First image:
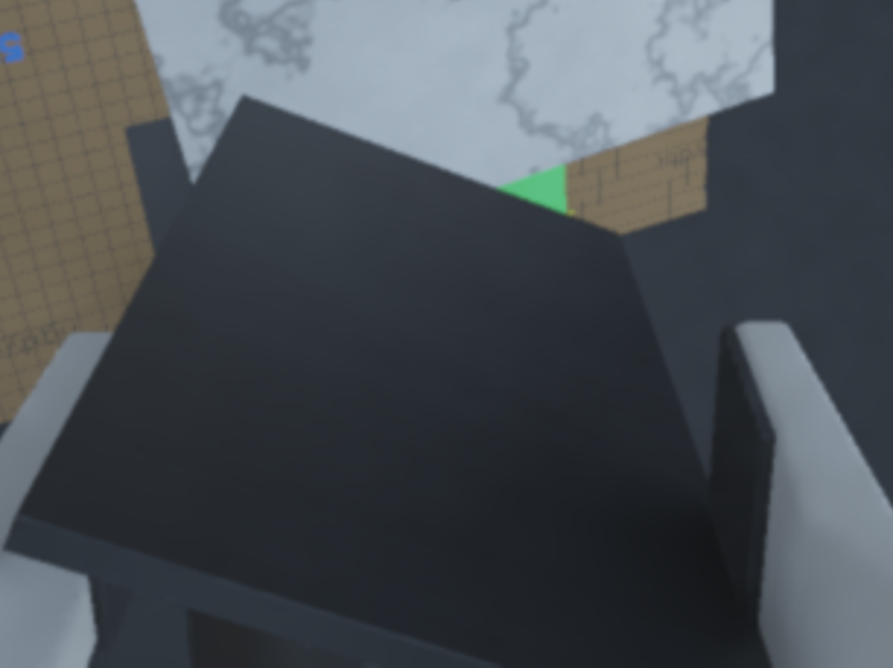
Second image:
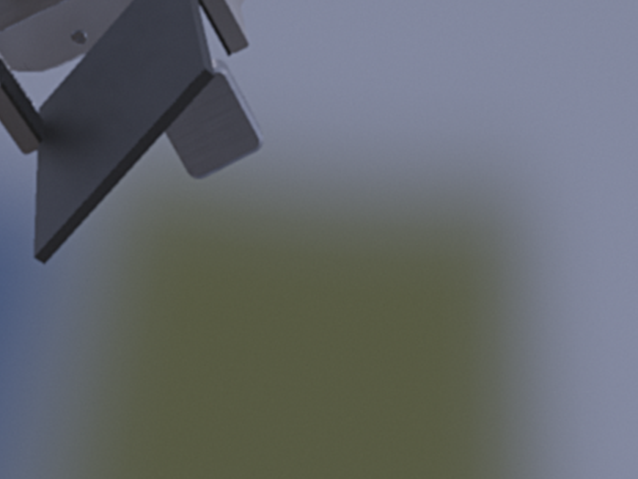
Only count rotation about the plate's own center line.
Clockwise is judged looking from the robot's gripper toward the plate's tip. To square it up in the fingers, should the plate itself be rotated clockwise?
no

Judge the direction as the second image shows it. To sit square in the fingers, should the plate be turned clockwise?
yes

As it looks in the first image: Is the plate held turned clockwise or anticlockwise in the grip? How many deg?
clockwise, 23 deg
